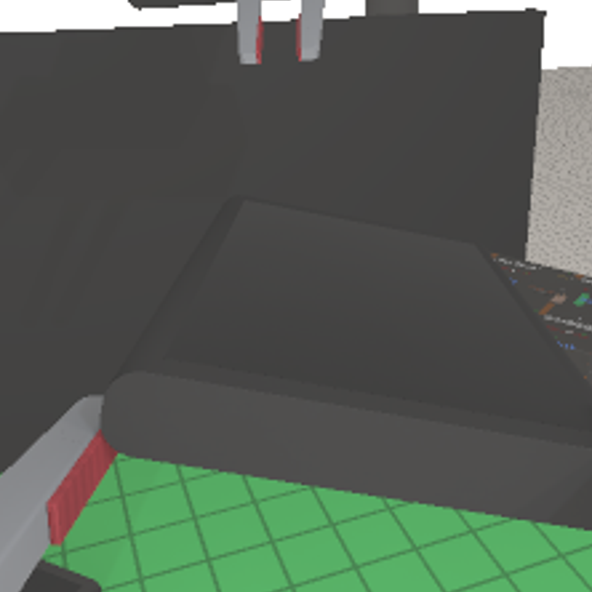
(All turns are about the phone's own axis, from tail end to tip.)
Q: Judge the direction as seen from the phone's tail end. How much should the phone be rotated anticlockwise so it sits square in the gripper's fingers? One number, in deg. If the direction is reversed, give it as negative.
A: +12
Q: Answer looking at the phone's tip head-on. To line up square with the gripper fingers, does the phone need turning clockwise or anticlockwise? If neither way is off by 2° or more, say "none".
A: clockwise
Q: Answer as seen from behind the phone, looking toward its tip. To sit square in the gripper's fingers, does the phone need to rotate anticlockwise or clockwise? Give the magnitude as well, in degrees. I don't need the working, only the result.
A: 12° anticlockwise
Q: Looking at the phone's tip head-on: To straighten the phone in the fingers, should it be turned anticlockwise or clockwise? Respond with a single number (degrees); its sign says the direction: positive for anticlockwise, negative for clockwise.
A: -12
